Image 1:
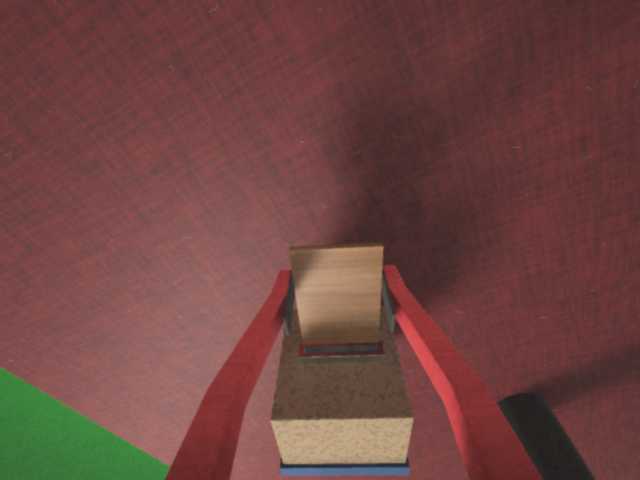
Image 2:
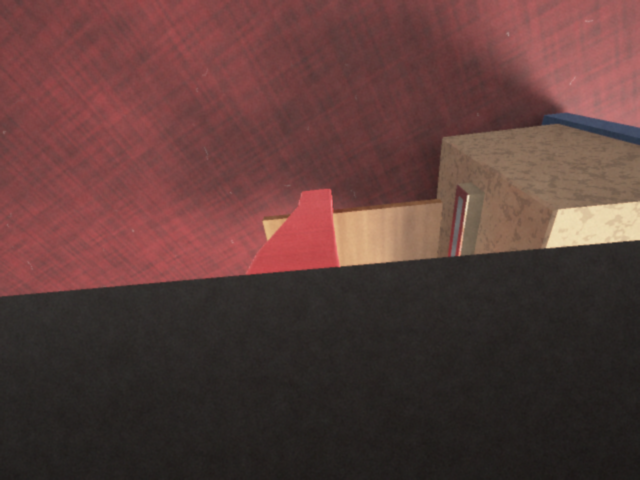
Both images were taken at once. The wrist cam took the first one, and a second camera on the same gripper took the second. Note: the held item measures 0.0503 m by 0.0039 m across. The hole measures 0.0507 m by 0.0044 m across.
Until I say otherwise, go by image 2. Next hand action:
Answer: It's lined up and straight, so push it straight in.
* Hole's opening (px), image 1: [340, 348]
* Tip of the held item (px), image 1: [340, 341]
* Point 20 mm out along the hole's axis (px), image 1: [339, 328]
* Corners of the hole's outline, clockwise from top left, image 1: [304, 347], [377, 345], [378, 350], [303, 352]
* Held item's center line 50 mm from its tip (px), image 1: [337, 284]
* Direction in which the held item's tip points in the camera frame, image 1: [0.07, 0.85, 0.53]
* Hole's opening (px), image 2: [453, 248]
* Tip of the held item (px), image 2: [436, 250]
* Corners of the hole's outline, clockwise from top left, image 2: [458, 195], [463, 199], [449, 293], [446, 287]
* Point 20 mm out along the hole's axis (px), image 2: [410, 252]
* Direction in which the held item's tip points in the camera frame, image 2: [0.99, -0.09, -0.07]
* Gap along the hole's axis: 0.79 cm
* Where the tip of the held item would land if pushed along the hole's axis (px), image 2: [454, 248]
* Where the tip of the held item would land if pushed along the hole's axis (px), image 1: [340, 348]
